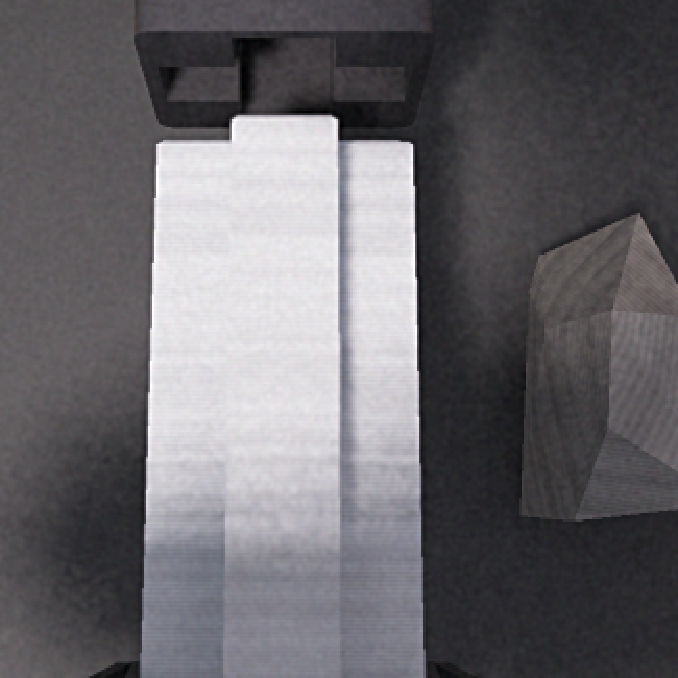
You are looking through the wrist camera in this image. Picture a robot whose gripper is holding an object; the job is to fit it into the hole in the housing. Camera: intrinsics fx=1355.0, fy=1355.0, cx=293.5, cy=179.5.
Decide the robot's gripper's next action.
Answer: It's lined up and straight, so slide it straight in.

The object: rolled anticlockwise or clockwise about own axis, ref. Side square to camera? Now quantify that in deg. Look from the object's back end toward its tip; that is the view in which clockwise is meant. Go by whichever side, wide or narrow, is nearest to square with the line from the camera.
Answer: 0°
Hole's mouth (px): (285, 84)
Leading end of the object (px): (285, 154)
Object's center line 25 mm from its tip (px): (284, 365)
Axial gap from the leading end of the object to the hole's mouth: 8.7 mm
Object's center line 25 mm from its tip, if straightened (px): (285, 365)
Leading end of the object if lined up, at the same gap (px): (285, 154)
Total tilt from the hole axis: 0°
